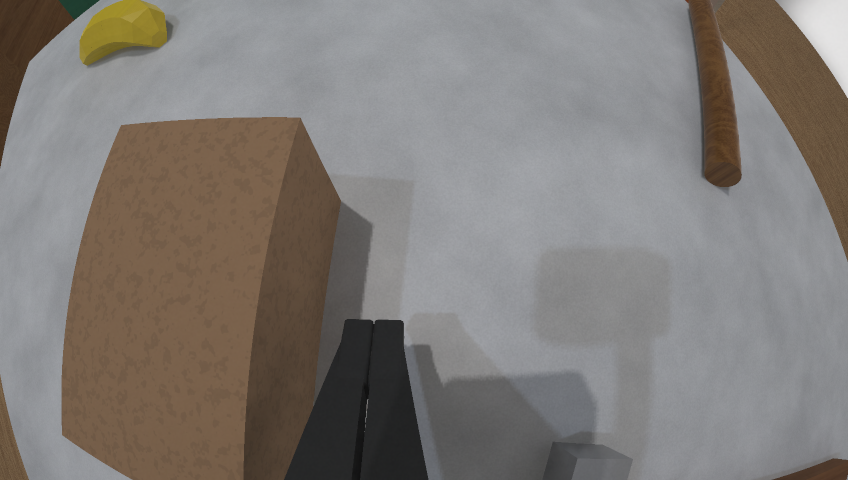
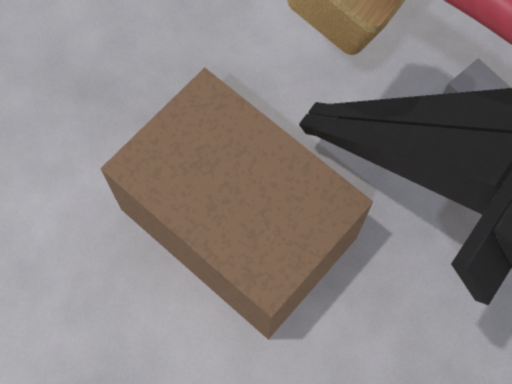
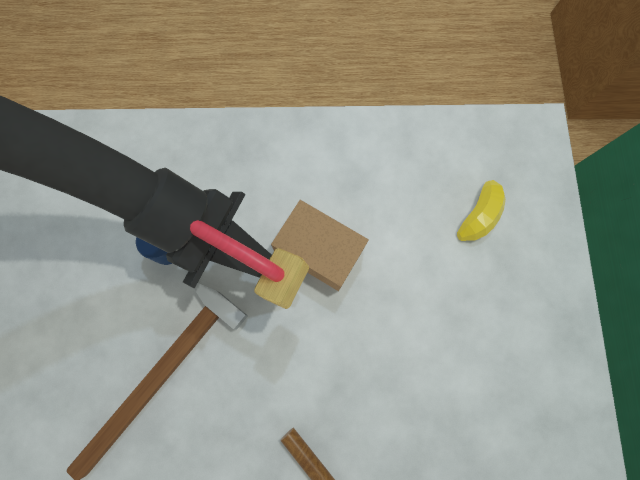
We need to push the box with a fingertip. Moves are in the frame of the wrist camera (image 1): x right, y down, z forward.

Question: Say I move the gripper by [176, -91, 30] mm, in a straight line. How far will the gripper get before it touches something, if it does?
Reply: All the way
